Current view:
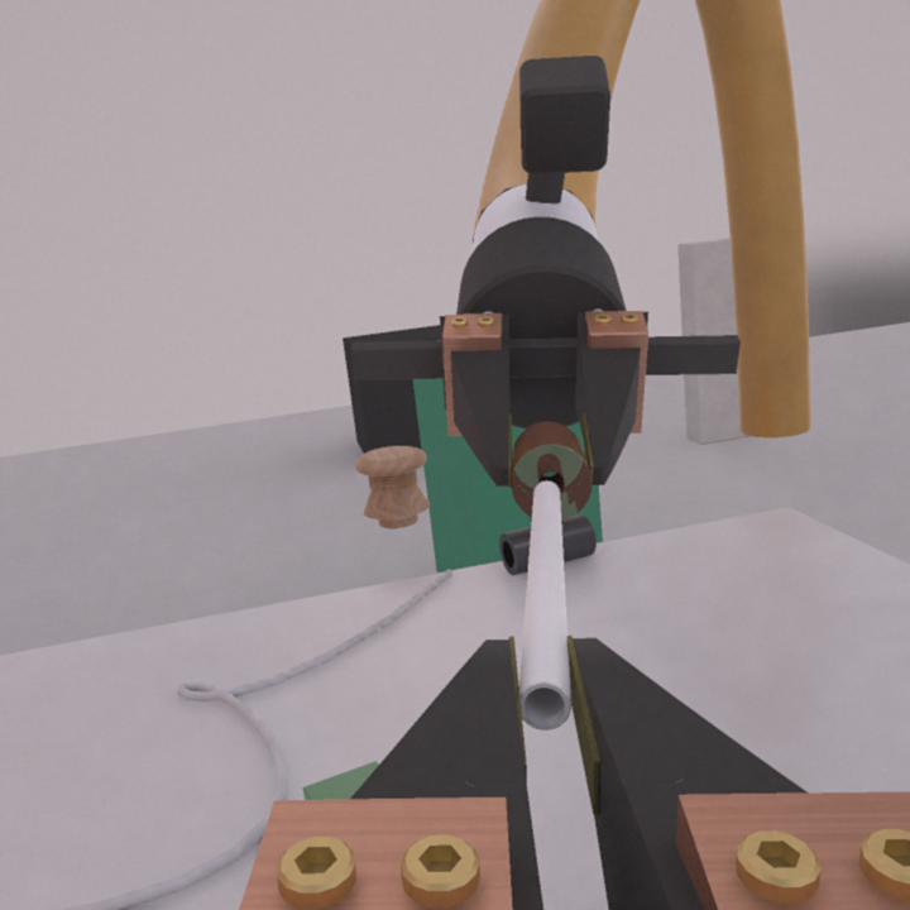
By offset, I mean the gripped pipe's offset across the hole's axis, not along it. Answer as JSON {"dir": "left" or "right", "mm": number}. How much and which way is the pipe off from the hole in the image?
{"dir": "left", "mm": 1}

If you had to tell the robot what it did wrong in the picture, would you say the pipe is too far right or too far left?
I'd say it's too far left.

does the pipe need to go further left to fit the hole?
no

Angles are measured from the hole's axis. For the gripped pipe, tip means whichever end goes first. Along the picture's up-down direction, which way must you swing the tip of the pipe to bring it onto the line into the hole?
Upward

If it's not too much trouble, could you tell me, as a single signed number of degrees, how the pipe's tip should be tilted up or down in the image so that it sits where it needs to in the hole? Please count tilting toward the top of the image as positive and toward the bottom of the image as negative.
+2.0°

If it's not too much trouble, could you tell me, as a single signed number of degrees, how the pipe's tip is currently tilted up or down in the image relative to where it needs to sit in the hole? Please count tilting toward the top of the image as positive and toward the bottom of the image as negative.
-2.0°

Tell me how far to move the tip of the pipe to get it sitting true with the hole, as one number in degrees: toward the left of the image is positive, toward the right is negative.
2.1°

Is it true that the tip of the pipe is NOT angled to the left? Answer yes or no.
yes
